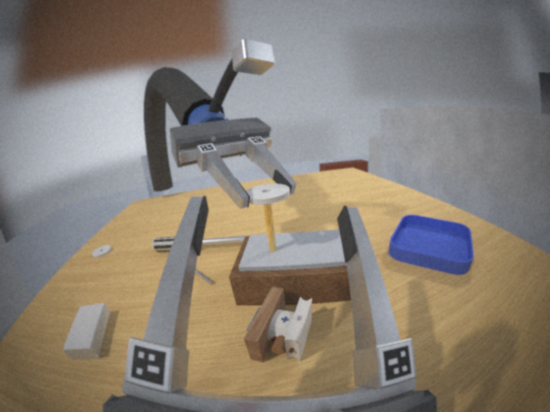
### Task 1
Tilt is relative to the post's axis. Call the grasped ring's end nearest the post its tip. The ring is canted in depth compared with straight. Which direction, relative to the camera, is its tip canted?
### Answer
Away from the camera

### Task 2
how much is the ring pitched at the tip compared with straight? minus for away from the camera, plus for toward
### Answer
-2°

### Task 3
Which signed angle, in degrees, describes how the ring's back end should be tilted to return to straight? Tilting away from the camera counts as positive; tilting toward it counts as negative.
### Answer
+2°
